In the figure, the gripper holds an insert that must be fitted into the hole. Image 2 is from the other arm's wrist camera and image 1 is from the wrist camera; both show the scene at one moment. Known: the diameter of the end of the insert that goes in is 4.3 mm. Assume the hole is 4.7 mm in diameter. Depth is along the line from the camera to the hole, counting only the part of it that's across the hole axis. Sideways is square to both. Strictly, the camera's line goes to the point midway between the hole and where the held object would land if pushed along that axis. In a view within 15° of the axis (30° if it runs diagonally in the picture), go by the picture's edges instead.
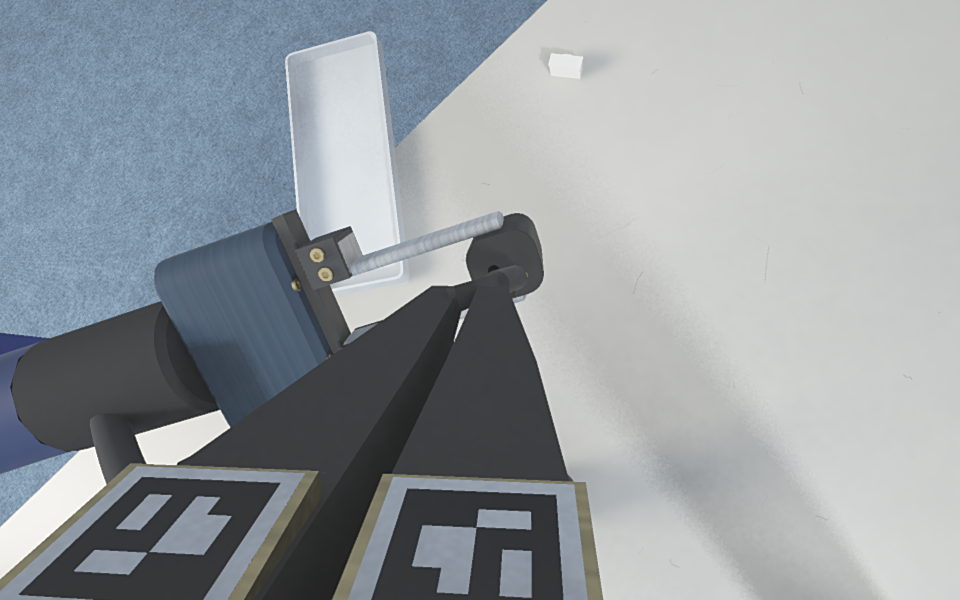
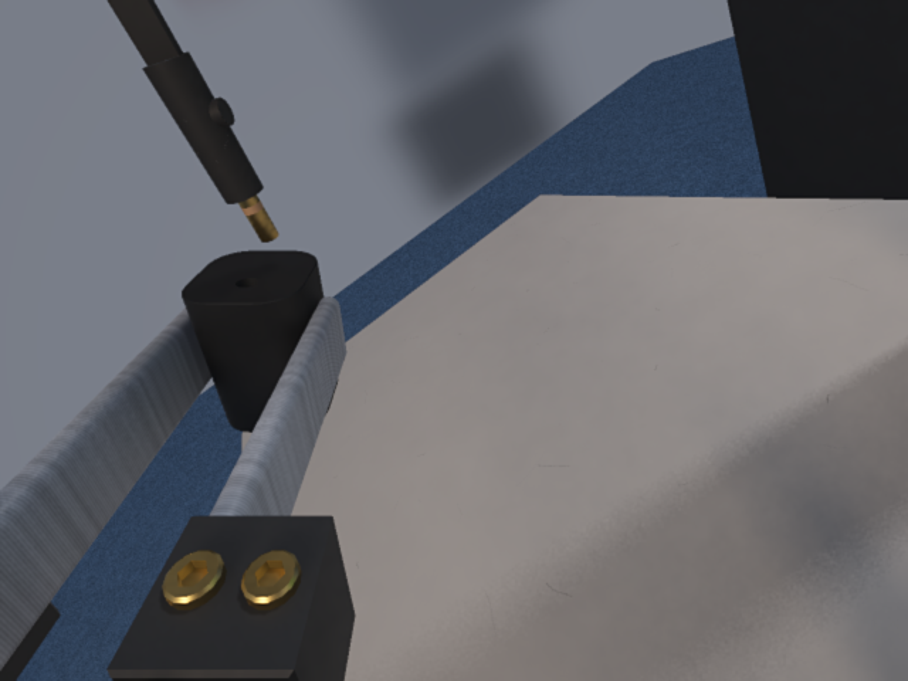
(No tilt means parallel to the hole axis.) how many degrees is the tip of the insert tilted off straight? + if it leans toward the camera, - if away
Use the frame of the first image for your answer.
-10.2°
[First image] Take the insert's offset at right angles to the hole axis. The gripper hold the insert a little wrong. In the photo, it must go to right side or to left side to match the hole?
Left side
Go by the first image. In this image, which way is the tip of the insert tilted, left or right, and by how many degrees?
Right, 13.1 degrees
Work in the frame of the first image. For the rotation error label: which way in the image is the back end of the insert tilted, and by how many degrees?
Left, 13.1°
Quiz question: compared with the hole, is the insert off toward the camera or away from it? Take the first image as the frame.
Toward it
